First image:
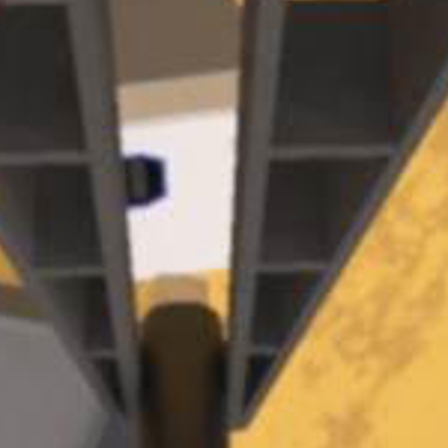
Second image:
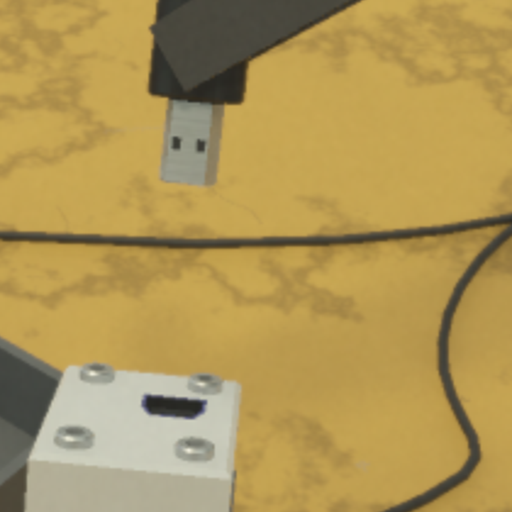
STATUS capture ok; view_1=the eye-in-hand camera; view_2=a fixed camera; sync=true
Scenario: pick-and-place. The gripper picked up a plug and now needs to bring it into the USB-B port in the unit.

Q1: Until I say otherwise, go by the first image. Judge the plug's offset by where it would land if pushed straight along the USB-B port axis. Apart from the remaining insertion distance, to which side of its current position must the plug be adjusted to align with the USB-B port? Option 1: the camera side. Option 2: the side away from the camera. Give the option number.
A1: 1

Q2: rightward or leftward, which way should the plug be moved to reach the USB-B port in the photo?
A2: leftward

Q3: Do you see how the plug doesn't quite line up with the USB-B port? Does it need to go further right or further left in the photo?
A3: It needs to go further left.

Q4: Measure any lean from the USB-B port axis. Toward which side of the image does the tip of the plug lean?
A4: Right

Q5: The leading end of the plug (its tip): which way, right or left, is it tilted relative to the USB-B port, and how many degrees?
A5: Right, 8°

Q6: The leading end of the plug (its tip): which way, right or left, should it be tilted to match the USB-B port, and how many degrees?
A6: Left, 8°

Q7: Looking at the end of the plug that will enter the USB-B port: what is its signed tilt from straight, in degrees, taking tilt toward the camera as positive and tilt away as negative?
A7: -3°

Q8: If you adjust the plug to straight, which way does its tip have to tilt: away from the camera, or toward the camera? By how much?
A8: Toward the camera, 3 degrees
